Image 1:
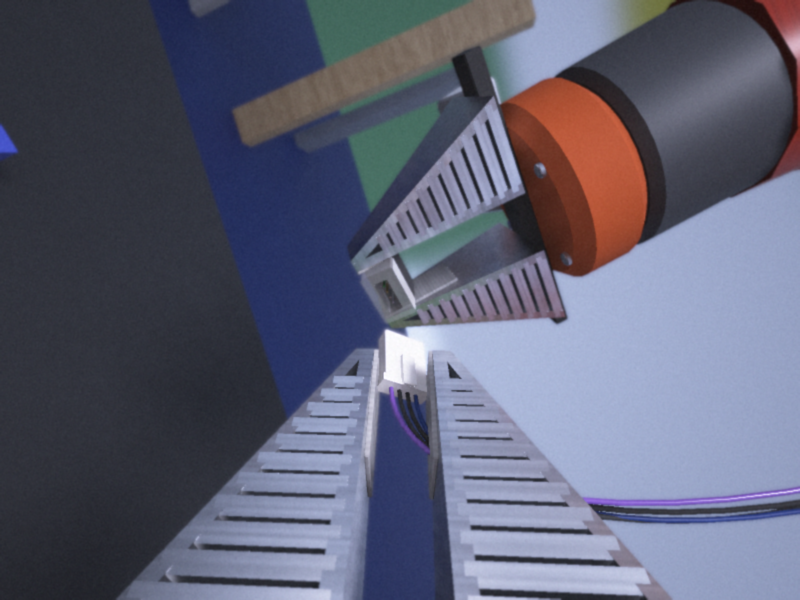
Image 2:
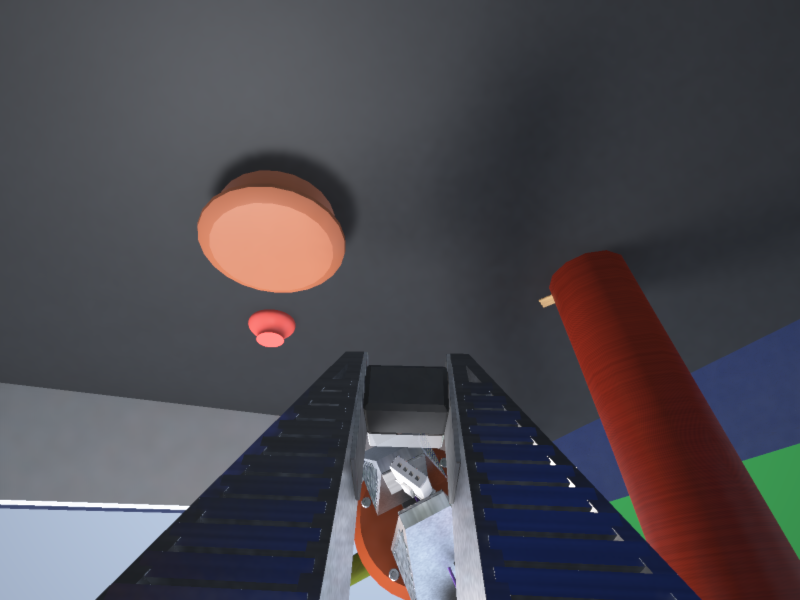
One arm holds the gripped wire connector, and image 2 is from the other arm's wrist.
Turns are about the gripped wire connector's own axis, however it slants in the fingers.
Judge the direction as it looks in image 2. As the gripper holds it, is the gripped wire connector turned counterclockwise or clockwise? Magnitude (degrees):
counterclockwise, 28°
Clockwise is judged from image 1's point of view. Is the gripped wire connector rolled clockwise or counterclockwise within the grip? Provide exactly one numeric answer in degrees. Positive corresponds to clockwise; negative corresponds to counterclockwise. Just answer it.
28
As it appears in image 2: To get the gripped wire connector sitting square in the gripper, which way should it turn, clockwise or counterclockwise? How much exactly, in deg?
clockwise, 28°
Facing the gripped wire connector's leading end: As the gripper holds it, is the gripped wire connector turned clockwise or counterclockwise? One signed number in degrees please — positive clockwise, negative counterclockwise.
-28
